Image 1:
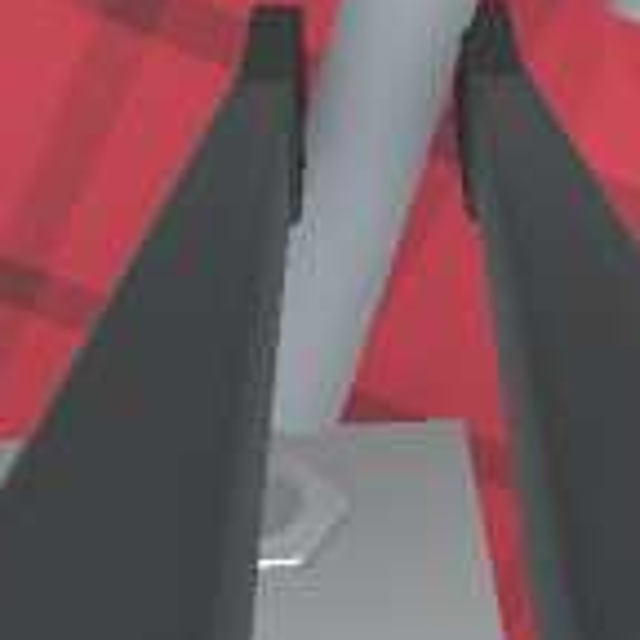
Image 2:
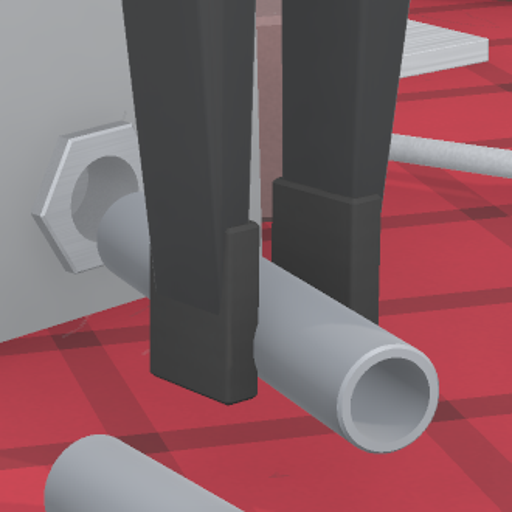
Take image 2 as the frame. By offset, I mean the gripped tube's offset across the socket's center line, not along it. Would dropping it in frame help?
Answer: No
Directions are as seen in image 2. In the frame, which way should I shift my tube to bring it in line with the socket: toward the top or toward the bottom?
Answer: top
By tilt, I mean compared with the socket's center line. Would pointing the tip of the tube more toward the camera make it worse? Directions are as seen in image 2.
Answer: No
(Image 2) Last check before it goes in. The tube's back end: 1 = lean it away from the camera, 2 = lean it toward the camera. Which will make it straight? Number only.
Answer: 1
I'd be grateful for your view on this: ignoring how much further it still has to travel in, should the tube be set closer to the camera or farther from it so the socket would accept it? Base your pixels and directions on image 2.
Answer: farther
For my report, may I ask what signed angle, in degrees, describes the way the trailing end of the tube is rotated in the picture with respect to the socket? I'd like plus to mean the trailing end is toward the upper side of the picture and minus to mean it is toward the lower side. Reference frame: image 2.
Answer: -7°
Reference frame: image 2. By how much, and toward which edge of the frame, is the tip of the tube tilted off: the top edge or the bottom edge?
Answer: 7° toward the top edge
